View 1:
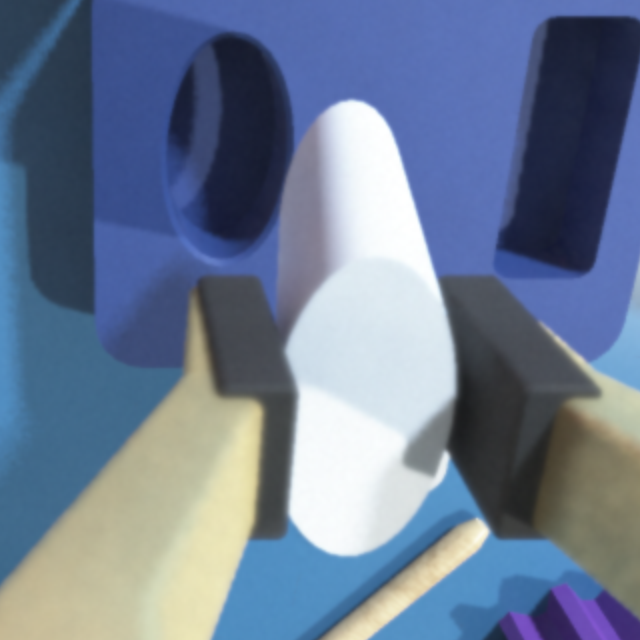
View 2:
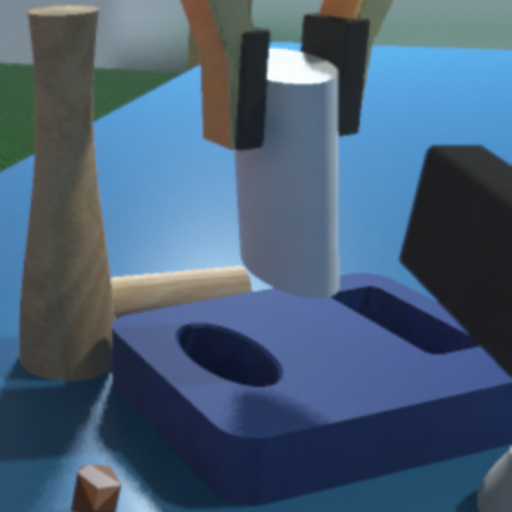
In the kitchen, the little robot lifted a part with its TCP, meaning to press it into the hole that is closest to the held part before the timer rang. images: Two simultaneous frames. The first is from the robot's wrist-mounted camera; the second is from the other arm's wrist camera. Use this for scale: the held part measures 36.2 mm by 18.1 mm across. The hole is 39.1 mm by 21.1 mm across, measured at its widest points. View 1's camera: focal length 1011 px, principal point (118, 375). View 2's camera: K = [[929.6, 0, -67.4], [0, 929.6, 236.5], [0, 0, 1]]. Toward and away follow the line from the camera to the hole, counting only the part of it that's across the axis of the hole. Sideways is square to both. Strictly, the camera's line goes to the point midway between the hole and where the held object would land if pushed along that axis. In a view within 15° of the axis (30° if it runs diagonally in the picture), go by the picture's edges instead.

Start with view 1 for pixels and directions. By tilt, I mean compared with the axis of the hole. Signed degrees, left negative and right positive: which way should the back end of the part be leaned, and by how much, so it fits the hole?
+9°
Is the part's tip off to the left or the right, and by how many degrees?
The right, 9°
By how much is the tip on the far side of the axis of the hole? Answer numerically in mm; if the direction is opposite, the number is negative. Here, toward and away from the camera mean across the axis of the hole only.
+10.7
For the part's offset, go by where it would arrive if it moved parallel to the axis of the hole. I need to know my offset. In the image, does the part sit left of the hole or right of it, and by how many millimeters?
Right of it, 11.2 mm
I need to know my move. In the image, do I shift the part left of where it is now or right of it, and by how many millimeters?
Left of it, 11.2 mm
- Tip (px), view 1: (339, 219)
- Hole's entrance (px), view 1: (227, 155)
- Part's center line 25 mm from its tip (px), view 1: (346, 285)
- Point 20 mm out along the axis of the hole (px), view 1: (239, 187)
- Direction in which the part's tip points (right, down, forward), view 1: [0.15, -0.48, 0.86]
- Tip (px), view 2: (287, 269)
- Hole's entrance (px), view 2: (227, 352)
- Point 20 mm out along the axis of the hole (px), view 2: (230, 288)
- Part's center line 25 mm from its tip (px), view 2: (284, 187)
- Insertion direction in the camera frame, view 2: [0.06, 0.93, 0.35]
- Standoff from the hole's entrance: 24.7 mm
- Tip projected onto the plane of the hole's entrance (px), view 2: (281, 348)
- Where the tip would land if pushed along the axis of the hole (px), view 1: (312, 176)
